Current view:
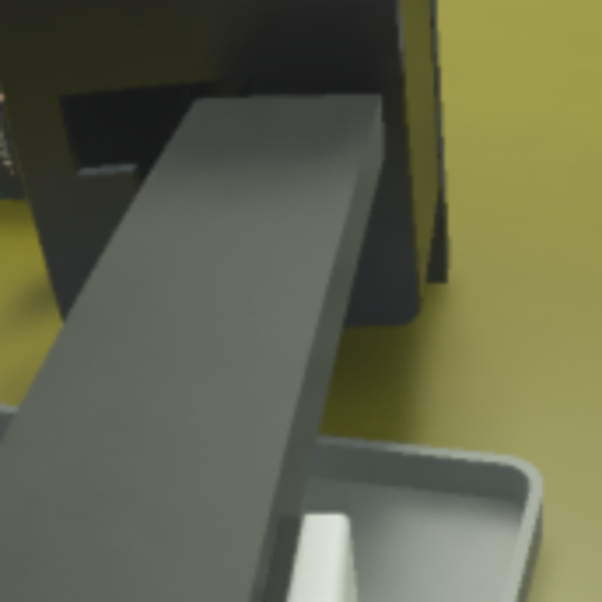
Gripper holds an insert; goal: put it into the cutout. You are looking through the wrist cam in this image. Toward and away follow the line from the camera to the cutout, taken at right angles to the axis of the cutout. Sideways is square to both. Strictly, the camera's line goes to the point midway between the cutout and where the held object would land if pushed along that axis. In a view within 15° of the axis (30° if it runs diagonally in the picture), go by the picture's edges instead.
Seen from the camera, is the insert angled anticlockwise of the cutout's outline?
No
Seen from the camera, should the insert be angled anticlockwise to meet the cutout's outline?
Yes
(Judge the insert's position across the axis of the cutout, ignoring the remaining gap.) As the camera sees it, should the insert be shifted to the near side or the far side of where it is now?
the far side
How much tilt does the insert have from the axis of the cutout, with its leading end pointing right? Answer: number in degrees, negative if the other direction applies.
0
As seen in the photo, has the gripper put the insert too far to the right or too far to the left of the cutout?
It has put it too far to the right.
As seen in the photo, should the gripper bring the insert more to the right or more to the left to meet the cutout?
It should bring it more to the left.
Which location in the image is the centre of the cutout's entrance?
(170, 177)
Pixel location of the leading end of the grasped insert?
(294, 179)
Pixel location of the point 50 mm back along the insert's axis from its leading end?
(240, 324)
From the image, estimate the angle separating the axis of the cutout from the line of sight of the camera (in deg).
31 degrees
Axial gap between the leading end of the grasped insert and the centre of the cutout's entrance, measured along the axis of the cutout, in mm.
5.9 mm
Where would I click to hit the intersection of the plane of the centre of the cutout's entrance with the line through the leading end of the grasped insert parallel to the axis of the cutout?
(299, 165)
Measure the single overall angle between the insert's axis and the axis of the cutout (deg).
0 degrees
